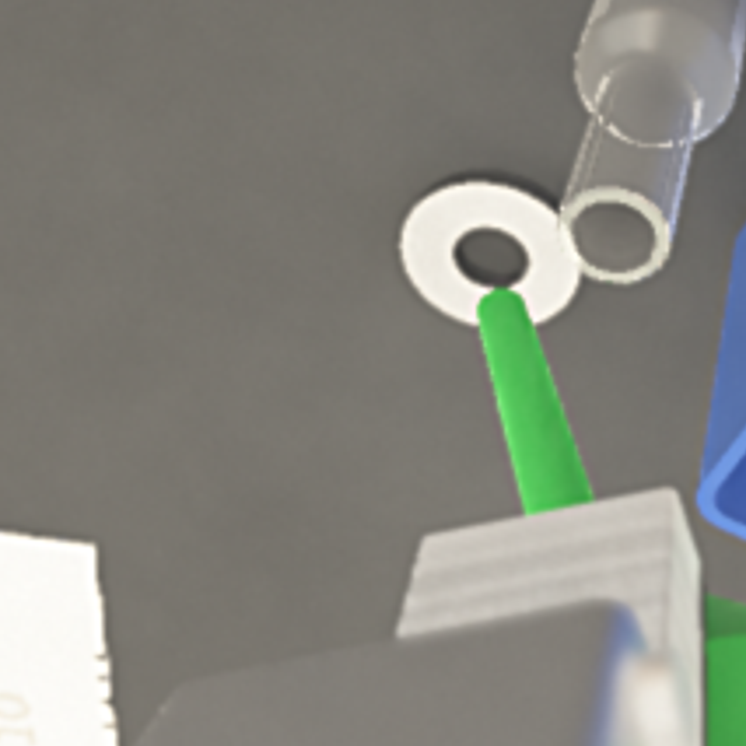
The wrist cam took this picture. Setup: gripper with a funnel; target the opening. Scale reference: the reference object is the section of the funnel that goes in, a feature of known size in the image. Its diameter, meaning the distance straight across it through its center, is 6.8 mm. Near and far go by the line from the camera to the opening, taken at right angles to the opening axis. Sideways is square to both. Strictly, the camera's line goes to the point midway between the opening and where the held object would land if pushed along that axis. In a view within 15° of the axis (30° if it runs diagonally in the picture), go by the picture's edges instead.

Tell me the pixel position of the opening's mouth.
(613, 237)
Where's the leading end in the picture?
(500, 308)
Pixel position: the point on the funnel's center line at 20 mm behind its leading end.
(533, 419)
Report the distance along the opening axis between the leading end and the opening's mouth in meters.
0.012 m
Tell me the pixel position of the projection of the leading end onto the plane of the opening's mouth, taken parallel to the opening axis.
(521, 250)
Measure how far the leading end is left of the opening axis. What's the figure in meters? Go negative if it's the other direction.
0.010
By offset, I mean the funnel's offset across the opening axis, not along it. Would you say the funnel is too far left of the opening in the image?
Yes
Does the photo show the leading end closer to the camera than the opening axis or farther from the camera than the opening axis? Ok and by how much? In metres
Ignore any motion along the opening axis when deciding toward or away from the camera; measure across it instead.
0.006 m farther
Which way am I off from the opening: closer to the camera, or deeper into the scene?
Deeper into the scene.
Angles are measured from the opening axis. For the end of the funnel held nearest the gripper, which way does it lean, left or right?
right
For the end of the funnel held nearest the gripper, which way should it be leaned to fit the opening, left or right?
left
